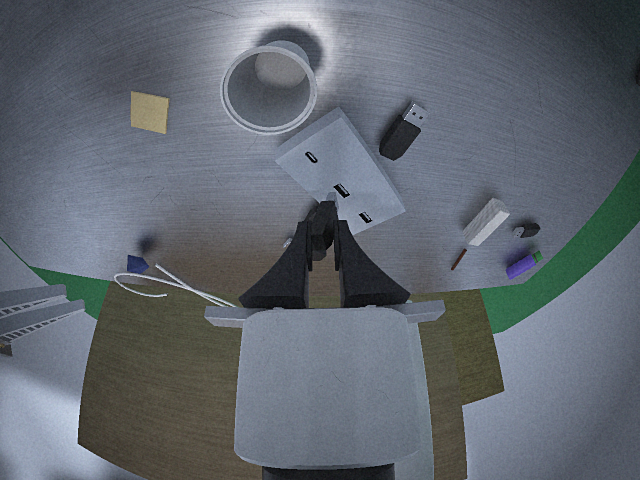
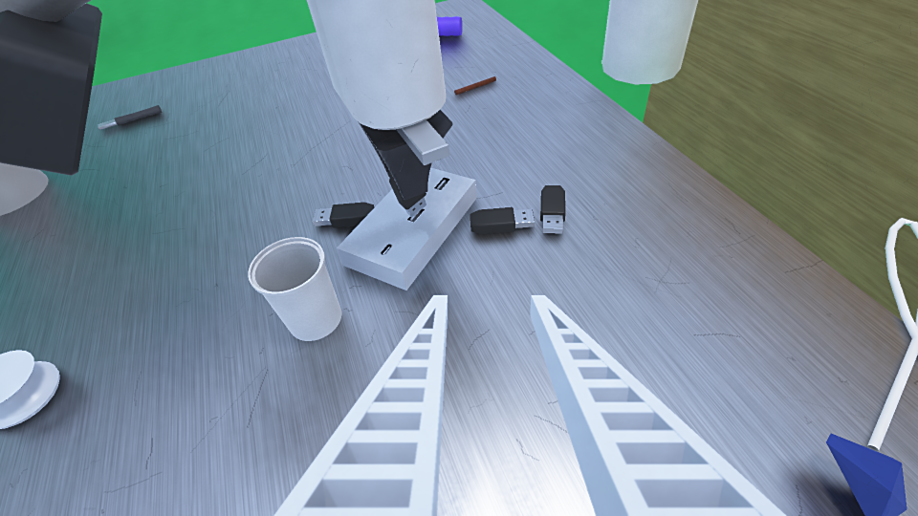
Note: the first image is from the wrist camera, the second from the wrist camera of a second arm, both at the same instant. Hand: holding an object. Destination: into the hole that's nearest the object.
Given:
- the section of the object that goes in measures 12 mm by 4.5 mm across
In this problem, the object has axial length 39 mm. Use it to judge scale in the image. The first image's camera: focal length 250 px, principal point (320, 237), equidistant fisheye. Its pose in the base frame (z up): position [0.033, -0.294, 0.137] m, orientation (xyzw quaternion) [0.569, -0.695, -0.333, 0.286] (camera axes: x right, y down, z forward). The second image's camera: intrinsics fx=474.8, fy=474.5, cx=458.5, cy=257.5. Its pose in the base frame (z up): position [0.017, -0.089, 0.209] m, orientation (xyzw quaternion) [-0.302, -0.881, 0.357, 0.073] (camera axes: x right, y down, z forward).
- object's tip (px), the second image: (417, 209)
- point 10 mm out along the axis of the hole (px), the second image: (413, 202)
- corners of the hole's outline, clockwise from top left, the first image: (333, 186), (340, 182), (350, 194), (343, 198)
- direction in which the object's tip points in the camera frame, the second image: [0.13, 0.42, 0.90]
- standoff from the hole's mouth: 8.9 mm
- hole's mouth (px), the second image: (416, 214)
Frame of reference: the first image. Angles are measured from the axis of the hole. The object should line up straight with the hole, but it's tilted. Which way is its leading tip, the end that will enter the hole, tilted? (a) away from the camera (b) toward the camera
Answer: a
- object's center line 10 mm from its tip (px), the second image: (413, 200)
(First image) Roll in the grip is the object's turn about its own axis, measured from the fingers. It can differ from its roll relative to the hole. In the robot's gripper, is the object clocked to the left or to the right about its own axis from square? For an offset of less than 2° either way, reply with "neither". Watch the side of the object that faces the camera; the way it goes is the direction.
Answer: left
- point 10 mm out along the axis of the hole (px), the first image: (343, 201)
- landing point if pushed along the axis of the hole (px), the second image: (419, 220)
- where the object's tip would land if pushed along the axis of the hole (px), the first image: (333, 190)
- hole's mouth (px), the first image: (342, 190)
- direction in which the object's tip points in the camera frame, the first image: [0.23, -0.65, 0.72]
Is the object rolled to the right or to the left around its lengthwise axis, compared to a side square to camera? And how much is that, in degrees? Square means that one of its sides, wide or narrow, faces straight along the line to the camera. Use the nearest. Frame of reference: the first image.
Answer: left, 28°
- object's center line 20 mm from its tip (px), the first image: (327, 219)
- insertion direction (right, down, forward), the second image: [0.09, 0.67, 0.73]
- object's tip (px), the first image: (333, 200)
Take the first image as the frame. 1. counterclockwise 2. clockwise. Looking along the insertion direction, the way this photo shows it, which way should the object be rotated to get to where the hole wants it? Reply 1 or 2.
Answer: 1
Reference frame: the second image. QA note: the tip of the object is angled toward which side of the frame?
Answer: Right
